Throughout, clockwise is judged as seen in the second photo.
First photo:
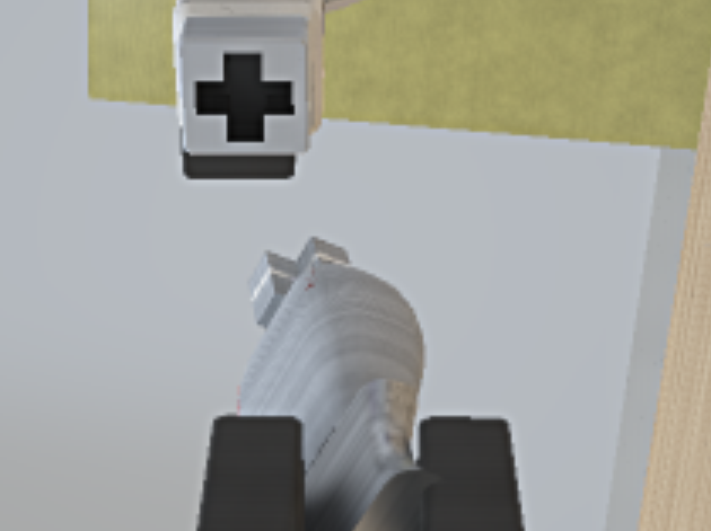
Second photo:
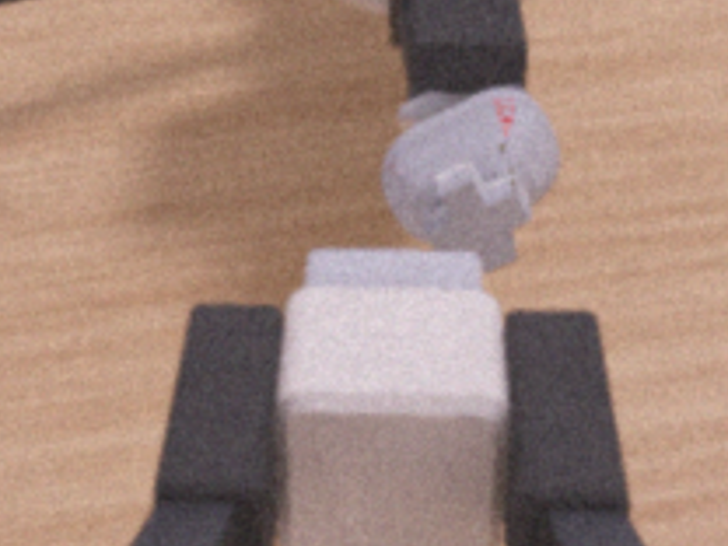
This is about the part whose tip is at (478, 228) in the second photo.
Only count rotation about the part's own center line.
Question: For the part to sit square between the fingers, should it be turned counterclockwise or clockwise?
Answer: Clockwise
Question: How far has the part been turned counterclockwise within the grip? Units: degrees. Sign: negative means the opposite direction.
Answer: 29
